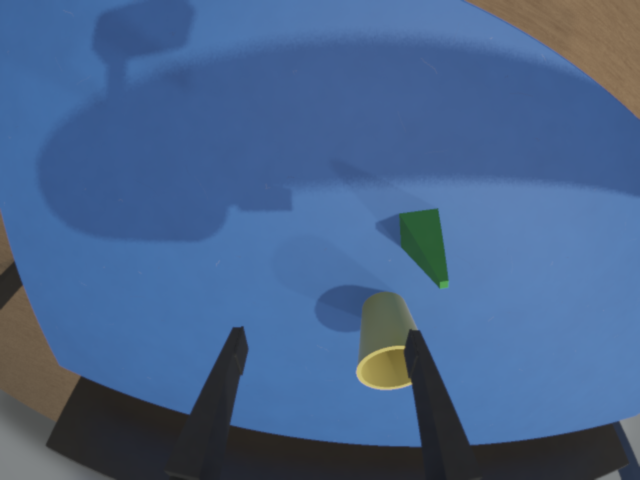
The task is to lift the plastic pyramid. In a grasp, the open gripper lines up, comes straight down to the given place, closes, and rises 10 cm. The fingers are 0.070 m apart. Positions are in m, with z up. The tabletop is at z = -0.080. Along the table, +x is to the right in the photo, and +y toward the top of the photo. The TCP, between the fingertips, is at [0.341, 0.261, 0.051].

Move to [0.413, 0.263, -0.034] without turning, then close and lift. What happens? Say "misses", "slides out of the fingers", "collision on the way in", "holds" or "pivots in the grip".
misses

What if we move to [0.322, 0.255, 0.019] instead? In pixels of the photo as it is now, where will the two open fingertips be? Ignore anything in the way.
[224, 297] and [356, 301]

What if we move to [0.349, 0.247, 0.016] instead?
[276, 307] and [405, 308]

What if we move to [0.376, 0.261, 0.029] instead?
[326, 305] and [463, 304]

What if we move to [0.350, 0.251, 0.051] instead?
[268, 353] and [420, 354]
